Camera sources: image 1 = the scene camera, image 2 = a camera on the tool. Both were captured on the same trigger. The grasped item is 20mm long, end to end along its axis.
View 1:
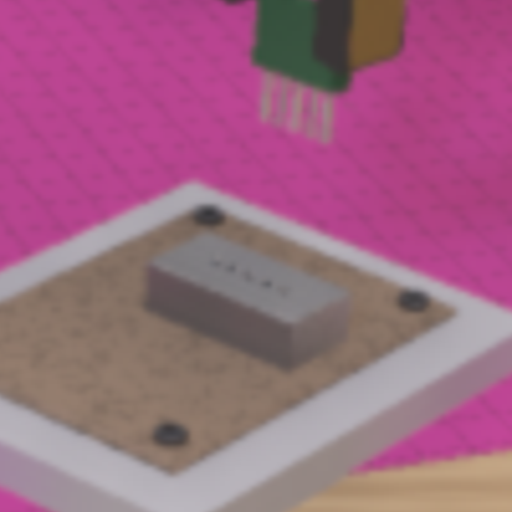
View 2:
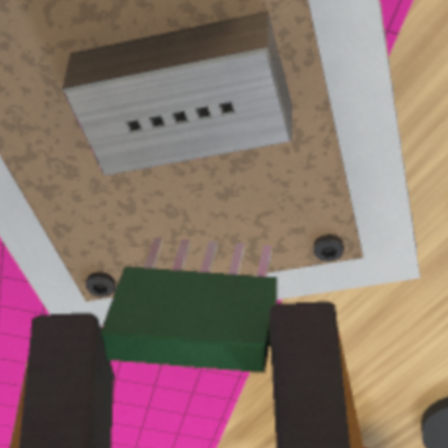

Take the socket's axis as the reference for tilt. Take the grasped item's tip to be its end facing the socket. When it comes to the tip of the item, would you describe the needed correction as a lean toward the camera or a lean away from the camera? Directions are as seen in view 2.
Toward

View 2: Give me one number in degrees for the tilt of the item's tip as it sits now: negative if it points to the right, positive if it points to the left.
-7°

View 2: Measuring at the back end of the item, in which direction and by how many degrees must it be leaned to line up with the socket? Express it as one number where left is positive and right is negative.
-7°

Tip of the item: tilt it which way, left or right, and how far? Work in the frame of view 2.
7° to the left

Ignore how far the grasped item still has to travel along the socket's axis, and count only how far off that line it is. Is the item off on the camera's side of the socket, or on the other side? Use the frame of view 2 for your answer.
the camera's side

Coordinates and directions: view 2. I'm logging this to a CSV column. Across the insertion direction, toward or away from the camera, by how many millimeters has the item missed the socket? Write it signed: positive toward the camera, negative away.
2.3

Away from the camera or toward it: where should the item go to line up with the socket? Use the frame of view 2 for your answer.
Away from it

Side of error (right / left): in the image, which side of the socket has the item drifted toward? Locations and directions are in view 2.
Right

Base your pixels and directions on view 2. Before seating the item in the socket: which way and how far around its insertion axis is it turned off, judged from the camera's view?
clockwise 12°
